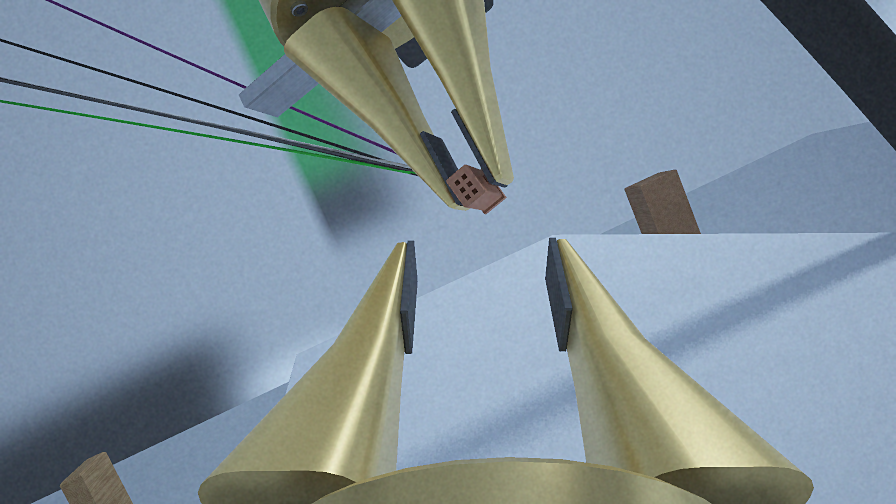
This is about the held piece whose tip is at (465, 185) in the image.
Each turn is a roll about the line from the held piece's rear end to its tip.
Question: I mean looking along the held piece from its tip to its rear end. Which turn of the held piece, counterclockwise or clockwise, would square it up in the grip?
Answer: Clockwise
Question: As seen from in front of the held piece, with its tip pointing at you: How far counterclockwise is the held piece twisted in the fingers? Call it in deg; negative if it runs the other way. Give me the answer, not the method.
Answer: 7.8
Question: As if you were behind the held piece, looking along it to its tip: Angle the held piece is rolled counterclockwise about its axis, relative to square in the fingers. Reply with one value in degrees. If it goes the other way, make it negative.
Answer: -7.8
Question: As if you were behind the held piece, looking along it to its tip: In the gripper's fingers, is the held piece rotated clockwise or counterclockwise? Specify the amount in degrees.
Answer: Clockwise, 7.8°
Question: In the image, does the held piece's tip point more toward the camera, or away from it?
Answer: Toward
